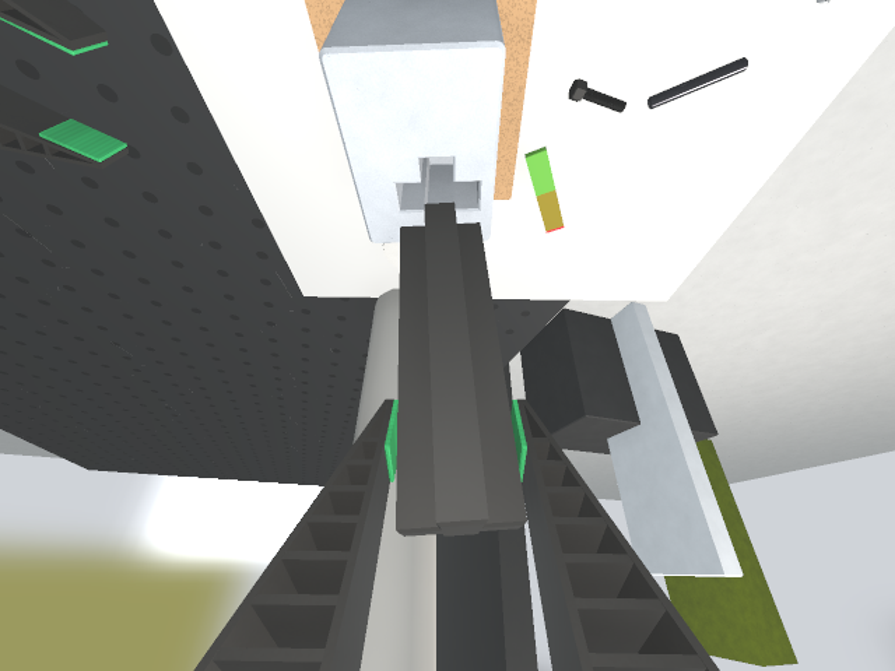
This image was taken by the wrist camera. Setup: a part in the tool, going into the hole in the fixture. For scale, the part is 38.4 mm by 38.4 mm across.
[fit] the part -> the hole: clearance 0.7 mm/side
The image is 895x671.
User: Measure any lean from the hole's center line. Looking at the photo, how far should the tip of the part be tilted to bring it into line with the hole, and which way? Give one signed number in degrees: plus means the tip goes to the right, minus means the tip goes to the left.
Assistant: 4°

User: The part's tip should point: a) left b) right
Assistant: b

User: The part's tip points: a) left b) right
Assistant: a

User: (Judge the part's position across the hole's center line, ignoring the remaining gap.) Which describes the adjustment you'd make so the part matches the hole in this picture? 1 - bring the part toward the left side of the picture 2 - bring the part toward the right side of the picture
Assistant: 1

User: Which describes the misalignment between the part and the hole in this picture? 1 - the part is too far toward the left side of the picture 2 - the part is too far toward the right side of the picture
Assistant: 2

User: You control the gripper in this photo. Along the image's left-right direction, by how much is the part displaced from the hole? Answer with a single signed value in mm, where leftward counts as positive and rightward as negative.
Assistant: -1.9 mm

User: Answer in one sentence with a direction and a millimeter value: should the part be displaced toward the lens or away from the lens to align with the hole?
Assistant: It should be displaced 11.5 mm toward the lens.

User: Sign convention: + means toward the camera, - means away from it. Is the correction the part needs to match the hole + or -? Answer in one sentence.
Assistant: The correction is +.
